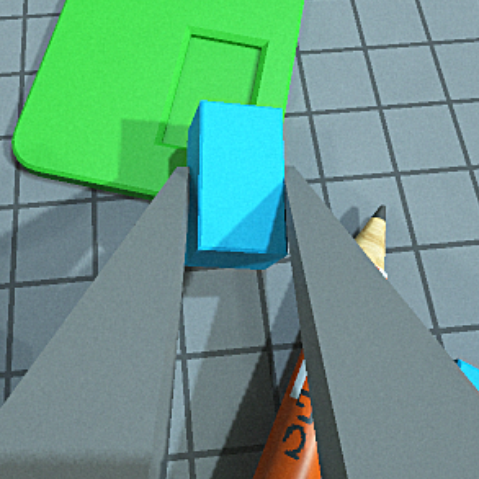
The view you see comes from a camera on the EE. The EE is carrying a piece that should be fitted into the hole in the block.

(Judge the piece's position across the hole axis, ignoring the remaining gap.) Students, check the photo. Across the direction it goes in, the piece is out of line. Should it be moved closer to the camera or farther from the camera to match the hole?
Farther

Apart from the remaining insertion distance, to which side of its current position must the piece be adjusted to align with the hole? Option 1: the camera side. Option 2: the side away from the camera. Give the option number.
2

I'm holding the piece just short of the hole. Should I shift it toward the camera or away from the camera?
I should shift it away from the camera.

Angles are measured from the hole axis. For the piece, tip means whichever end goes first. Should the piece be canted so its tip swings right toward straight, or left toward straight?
Right

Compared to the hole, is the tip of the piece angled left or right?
Left.

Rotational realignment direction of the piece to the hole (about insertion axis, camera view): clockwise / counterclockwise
clockwise

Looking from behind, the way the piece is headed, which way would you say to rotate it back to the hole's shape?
Clockwise.

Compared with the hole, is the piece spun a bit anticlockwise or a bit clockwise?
anticlockwise

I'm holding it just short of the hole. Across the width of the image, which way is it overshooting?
To the right.
